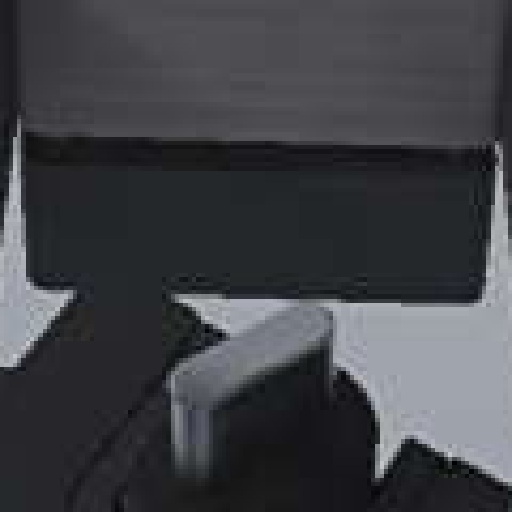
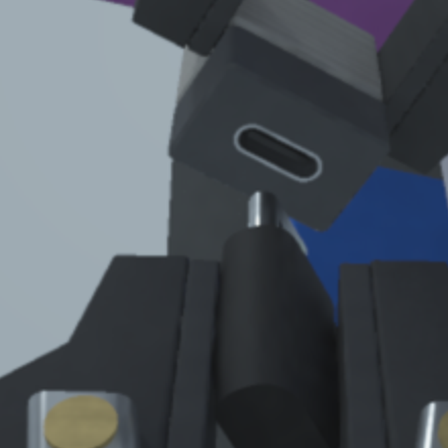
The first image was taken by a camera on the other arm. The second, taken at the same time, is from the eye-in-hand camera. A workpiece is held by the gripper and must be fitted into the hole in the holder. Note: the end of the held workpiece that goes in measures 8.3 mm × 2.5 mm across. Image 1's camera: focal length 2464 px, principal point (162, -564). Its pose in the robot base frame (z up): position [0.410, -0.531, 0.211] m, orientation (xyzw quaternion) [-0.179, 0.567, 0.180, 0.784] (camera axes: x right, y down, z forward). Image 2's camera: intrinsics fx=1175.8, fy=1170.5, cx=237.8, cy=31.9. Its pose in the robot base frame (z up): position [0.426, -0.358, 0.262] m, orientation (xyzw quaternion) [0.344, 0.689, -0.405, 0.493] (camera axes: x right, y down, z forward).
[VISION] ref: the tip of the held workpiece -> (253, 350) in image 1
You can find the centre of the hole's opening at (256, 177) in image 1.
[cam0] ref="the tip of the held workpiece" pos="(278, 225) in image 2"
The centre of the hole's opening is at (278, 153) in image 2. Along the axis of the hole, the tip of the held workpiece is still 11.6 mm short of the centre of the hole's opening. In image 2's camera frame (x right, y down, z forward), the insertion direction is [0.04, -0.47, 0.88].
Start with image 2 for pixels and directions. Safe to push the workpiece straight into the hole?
Not yet. Turn the workpiece 34° anticlockwise, as seen from its tail end. Then guide it straight in.

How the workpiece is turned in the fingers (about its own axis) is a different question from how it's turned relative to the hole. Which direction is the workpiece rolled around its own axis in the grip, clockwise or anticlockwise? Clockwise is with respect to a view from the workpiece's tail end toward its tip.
Anticlockwise
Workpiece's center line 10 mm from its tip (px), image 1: (252, 482)
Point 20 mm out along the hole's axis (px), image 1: (250, 460)
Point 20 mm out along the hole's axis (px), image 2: (276, 291)
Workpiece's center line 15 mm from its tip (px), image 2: (278, 348)
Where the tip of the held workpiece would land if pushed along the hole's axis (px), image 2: (279, 151)
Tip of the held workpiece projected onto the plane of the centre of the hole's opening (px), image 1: (256, 180)
